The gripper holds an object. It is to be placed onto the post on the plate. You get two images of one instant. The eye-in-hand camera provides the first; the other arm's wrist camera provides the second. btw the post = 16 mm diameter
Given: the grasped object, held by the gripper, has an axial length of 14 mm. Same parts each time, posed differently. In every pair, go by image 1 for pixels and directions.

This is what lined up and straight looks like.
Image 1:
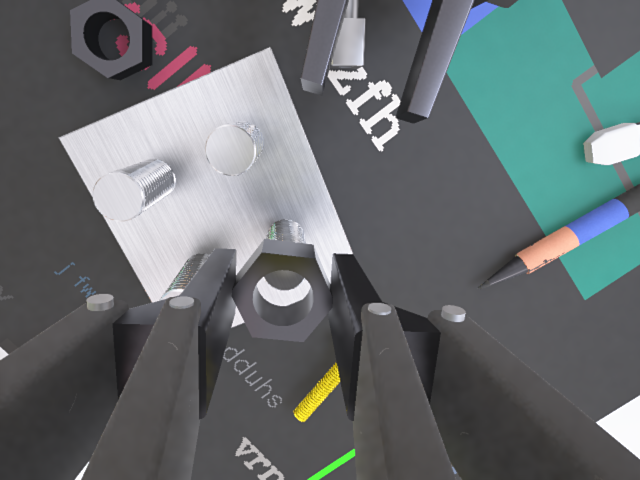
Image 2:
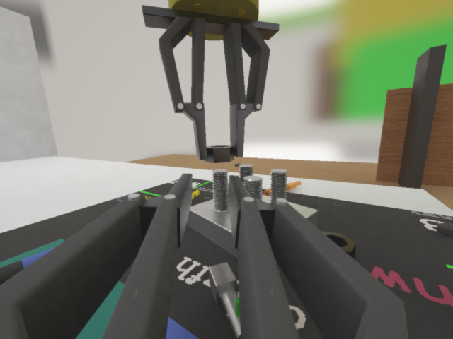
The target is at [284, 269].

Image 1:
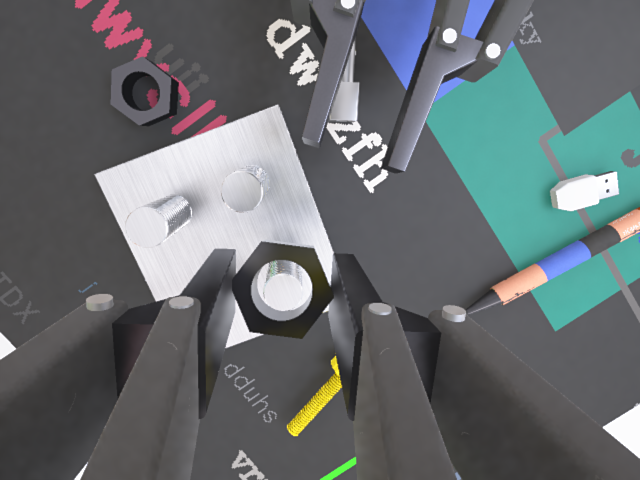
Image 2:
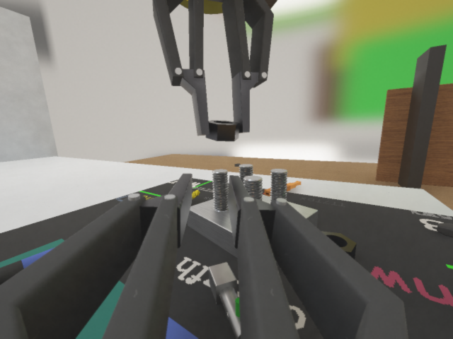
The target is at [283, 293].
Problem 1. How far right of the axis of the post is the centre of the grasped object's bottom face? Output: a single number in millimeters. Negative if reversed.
+0.3

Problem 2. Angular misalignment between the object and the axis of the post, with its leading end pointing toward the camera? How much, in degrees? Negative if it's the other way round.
-10

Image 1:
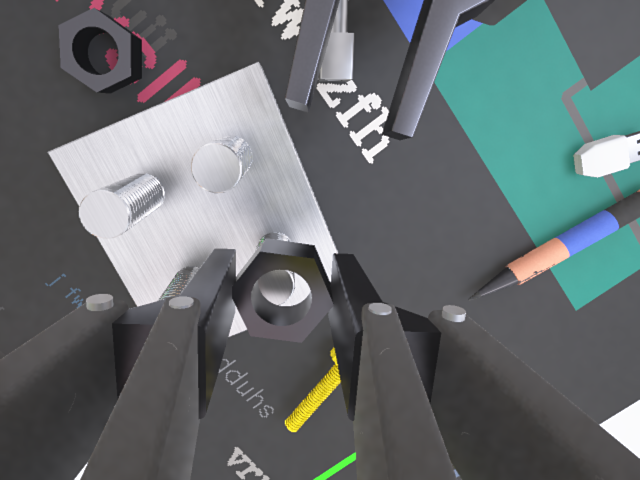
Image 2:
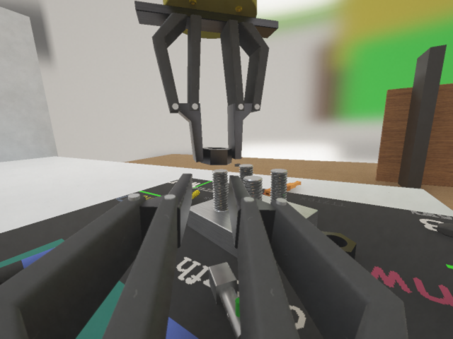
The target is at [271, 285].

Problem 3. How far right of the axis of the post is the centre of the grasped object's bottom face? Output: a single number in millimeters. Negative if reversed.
+4.3

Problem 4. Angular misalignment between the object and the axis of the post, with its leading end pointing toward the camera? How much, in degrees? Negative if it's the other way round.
0

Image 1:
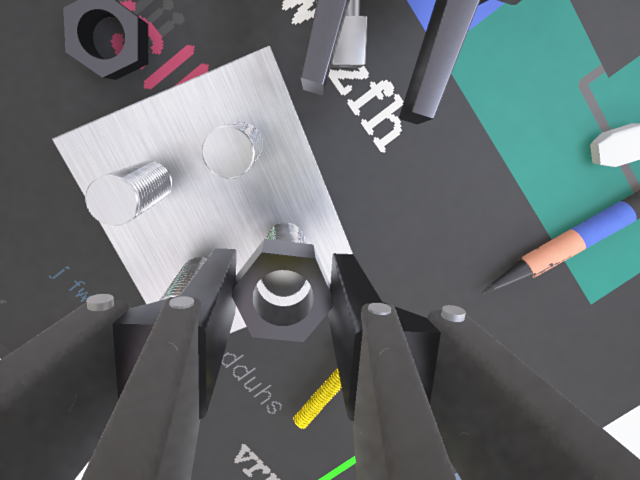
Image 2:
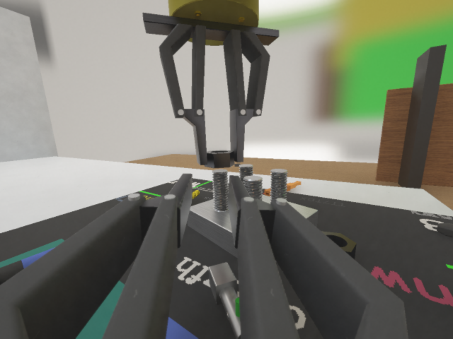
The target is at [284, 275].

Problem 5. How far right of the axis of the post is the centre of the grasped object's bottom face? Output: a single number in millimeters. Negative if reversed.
+0.1

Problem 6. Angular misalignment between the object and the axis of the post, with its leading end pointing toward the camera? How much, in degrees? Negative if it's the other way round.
0
